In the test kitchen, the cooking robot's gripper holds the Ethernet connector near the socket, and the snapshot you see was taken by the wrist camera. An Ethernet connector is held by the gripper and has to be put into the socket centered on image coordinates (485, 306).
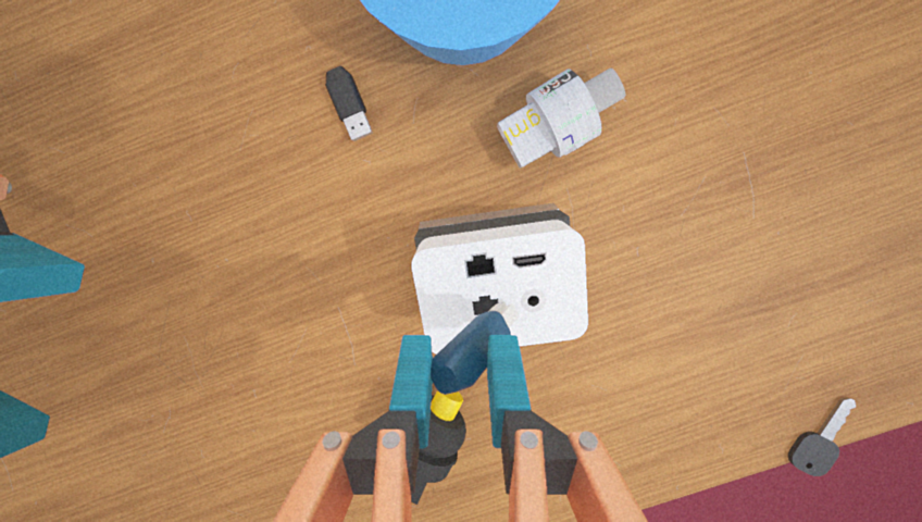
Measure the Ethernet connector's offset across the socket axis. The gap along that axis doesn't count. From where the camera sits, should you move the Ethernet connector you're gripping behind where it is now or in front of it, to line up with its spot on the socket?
In front

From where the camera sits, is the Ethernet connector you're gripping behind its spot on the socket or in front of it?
Behind

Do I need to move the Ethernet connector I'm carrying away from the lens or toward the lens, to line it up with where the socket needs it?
I need to move it toward the lens.

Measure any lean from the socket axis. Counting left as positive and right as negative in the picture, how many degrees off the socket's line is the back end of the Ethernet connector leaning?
28°

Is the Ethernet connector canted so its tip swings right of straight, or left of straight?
Right

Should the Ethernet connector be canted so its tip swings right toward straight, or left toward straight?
Left

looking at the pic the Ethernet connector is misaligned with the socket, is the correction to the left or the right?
to the left

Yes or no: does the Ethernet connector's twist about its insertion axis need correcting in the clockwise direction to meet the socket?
Yes
